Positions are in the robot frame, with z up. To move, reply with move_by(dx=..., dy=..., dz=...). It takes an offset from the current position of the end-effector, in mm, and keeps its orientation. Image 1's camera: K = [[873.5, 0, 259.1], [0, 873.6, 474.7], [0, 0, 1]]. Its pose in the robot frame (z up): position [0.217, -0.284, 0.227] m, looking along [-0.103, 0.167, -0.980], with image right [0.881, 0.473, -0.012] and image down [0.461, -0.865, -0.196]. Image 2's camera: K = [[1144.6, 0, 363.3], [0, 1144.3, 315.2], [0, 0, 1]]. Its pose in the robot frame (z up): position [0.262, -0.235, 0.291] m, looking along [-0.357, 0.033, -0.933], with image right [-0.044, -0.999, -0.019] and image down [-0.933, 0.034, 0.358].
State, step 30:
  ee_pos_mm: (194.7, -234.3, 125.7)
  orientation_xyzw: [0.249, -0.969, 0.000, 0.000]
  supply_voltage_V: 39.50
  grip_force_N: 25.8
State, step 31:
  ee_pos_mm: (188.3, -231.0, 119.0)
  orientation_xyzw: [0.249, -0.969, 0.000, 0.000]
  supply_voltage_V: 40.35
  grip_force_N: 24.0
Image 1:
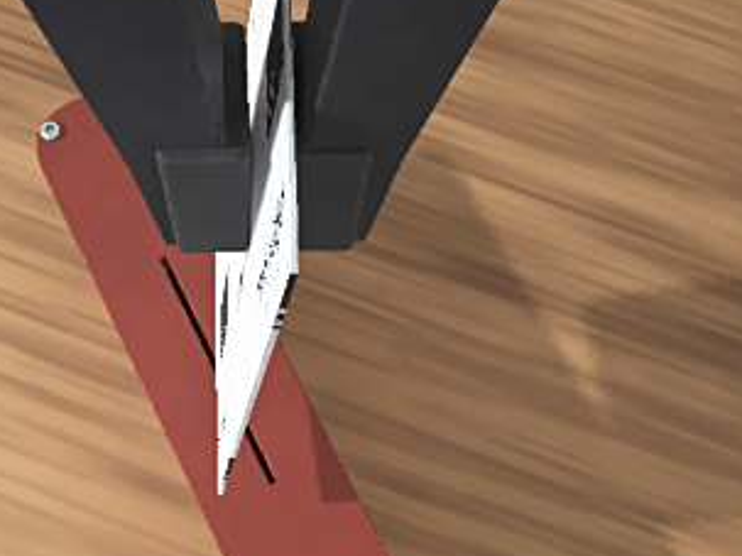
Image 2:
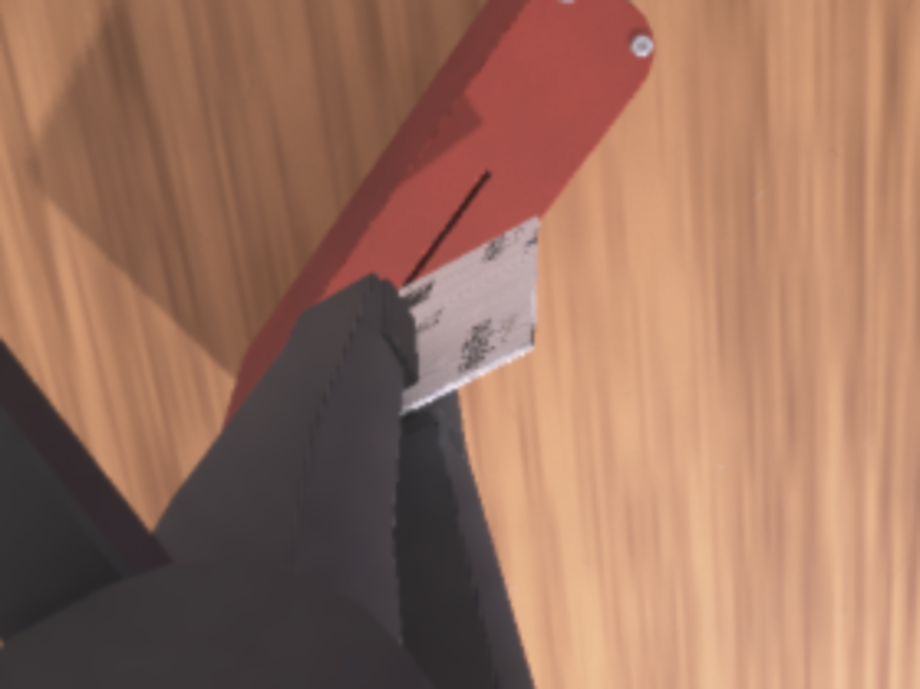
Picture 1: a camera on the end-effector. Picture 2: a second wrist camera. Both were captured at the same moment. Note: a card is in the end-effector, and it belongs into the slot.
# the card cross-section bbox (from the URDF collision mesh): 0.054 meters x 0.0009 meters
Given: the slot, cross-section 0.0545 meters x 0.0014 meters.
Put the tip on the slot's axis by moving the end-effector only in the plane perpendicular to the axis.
move_by(dx=-2.2, dy=1.5, dz=0.0)
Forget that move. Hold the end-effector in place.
move_by(dx=0.0, dy=0.0, dz=0.0)
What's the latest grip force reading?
24.0 N
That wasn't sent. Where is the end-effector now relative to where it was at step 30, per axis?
(-6.4, 3.3, -6.7)
